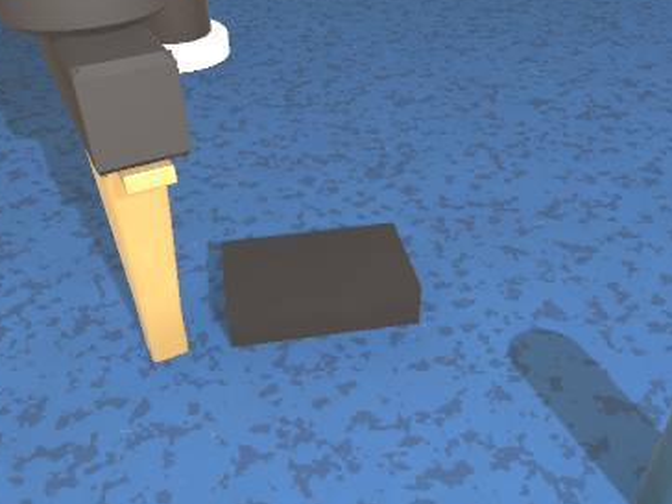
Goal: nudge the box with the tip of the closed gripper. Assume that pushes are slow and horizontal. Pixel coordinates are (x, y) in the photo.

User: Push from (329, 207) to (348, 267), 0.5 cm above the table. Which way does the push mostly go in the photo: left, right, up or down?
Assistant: down

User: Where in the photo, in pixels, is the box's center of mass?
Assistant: (317, 281)

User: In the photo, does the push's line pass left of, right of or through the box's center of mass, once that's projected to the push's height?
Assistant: Right of it

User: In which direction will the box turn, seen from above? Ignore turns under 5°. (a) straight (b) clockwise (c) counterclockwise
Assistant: b
